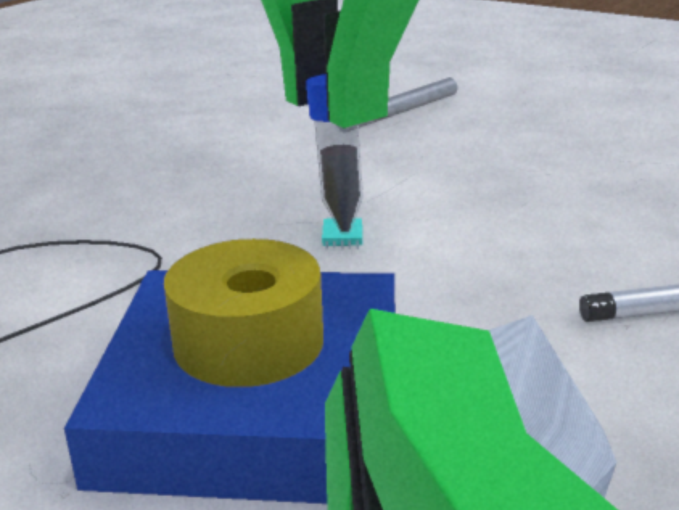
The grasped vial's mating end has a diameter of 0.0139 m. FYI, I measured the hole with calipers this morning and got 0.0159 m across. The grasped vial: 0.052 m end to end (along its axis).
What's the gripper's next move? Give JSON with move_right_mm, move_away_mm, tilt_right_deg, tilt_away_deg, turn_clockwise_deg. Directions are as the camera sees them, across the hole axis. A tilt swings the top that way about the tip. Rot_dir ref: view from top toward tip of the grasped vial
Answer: {"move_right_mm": -31.9, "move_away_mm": -17.4, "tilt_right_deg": 2, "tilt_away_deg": -4, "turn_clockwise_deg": 0}

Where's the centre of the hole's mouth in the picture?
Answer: (250,277)

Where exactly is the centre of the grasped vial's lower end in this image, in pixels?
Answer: (345,232)

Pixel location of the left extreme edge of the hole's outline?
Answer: (226,278)

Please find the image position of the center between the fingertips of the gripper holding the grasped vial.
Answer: (334,108)

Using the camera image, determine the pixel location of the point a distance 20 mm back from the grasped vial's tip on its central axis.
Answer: (340,176)

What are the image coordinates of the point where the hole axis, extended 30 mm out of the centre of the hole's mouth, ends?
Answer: (243,192)

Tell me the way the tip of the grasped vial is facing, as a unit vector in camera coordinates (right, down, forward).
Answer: [0.11, 0.92, 0.38]

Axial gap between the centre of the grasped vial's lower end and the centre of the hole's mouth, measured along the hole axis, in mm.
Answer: 5.4 mm

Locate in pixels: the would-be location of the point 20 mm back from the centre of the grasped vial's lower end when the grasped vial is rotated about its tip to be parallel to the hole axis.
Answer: (343,177)

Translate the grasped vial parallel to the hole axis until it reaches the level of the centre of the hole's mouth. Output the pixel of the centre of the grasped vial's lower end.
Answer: (345,246)
